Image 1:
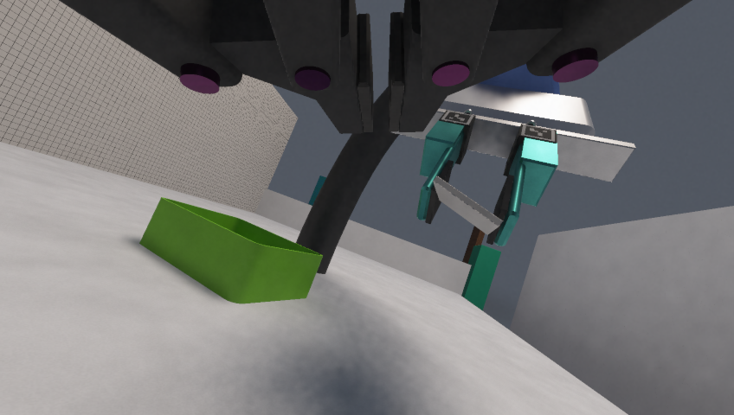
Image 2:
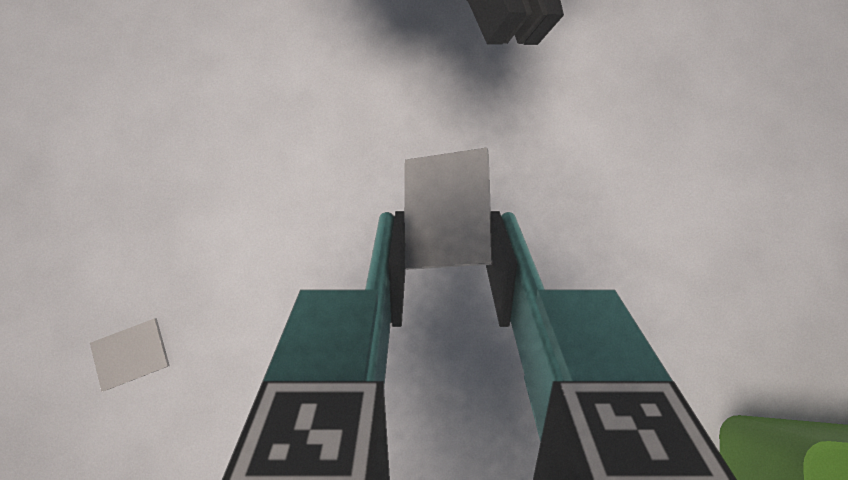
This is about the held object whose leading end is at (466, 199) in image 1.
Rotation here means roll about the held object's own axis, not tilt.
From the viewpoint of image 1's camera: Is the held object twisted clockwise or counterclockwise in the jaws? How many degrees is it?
clockwise, 20°
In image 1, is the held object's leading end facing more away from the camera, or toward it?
toward
